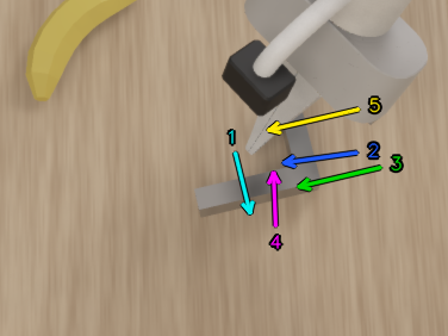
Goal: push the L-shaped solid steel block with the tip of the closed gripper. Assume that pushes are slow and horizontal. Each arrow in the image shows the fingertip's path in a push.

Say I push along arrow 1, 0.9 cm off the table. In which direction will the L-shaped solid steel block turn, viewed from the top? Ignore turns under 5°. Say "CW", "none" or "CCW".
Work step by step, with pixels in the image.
The push goes from (235, 153) to (250, 212).
In the image, it goes mostly down.
The center of mass is at (272, 164).
The push's line passes left of the center of mass.
Pushing down, left of the center of mass, turns it counterclockwise.
Answer: CCW
